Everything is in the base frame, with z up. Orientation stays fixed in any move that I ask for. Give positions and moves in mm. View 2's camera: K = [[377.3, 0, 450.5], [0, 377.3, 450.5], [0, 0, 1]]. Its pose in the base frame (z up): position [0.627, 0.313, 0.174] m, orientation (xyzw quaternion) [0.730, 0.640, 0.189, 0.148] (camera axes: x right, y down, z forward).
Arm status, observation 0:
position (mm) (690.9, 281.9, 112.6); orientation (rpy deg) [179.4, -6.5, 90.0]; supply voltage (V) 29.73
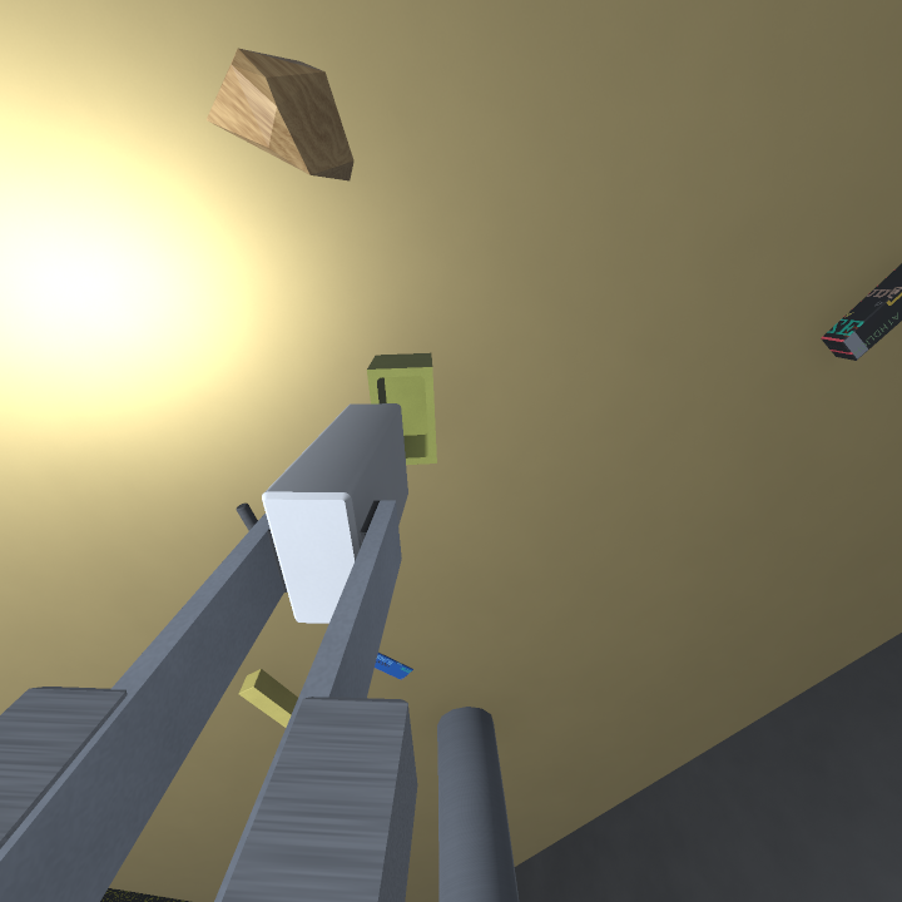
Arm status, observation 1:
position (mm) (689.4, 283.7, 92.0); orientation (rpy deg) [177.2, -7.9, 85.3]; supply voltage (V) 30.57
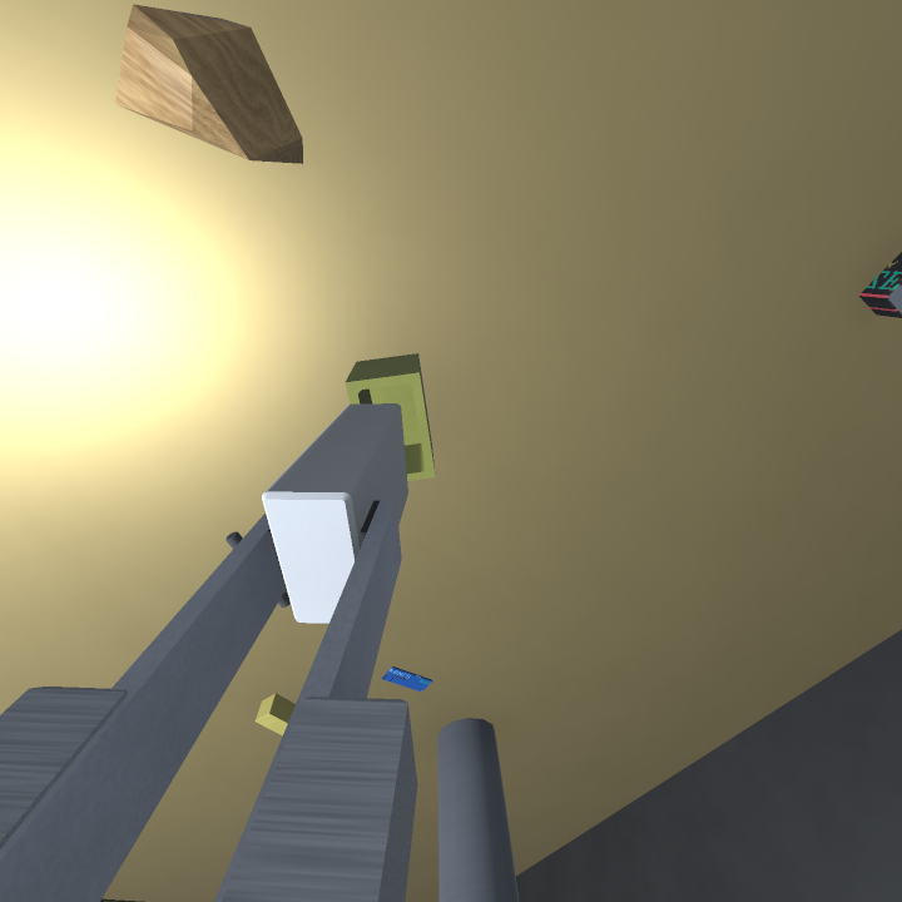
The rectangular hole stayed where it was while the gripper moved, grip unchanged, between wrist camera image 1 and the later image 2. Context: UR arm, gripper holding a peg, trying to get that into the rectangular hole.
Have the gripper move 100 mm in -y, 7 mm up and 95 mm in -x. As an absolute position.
(594.4, 183.7, 99.0)
